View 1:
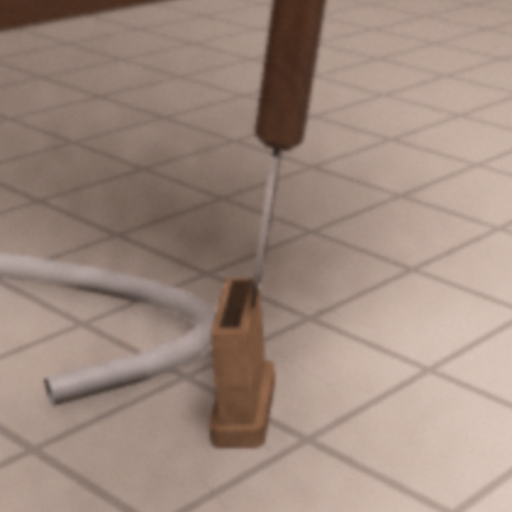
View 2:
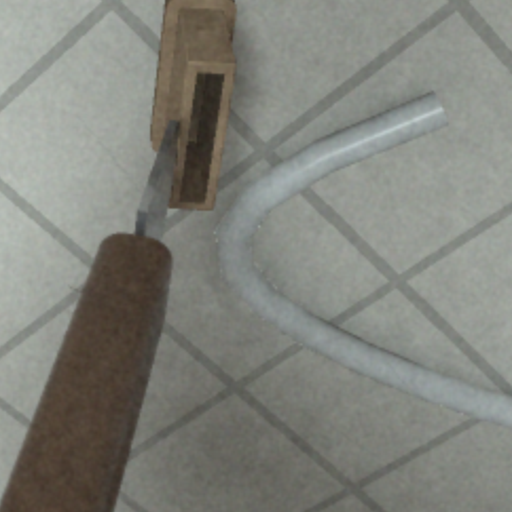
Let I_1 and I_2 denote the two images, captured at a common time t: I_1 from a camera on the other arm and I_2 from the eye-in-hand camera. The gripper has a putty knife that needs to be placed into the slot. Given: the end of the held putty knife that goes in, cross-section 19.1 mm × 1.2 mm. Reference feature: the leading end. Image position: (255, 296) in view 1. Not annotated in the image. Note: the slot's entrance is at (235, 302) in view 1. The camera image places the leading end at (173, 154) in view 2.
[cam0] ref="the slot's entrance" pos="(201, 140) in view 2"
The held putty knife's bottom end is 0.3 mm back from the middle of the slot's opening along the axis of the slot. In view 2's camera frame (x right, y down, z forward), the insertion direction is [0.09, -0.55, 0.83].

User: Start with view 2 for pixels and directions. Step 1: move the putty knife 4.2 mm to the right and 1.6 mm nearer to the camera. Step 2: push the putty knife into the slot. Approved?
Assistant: Not yet. Tilt the putty knife's tail end 11° to the right and 3° further from the camera, pivoting on its leading end. Then make that move, and push it straight in.
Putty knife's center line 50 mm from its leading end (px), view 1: (291, 58)
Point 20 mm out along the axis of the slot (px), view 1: (228, 210)
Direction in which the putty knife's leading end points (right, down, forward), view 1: [-0.22, 0.85, 0.48]
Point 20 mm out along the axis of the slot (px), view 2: (211, 210)
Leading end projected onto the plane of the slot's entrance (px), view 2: (173, 153)
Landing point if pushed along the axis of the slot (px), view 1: (255, 297)
